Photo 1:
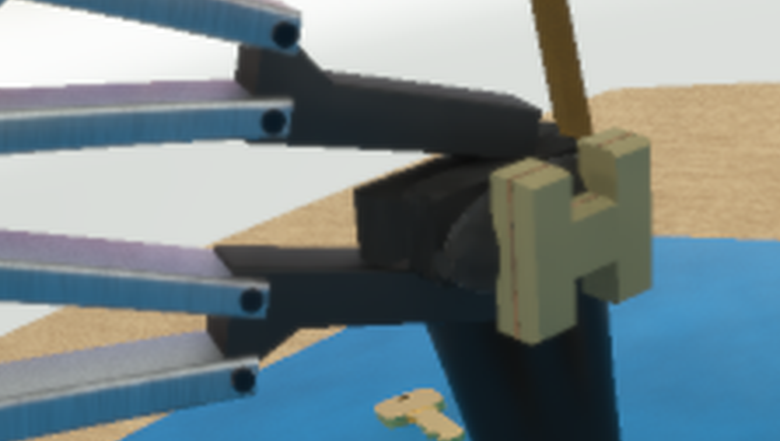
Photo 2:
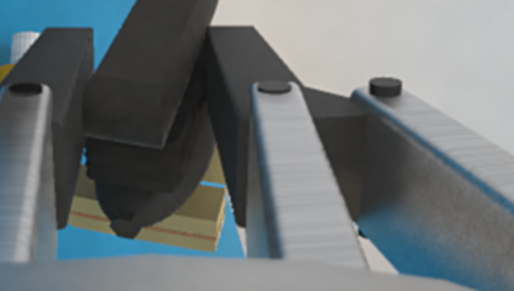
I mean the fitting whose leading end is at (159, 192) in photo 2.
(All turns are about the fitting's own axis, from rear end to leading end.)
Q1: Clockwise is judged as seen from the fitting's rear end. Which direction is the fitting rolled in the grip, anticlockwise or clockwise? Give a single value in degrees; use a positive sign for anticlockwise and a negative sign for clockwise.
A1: -16
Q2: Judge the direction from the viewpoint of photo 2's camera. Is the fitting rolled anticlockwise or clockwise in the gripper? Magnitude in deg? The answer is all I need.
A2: 16° clockwise
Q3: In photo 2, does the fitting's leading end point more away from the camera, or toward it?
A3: Away
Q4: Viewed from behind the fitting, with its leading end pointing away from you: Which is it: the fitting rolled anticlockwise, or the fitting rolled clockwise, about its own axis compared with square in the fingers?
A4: Clockwise
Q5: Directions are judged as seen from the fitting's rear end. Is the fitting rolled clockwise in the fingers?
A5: Yes
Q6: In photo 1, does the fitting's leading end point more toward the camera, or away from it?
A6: Toward
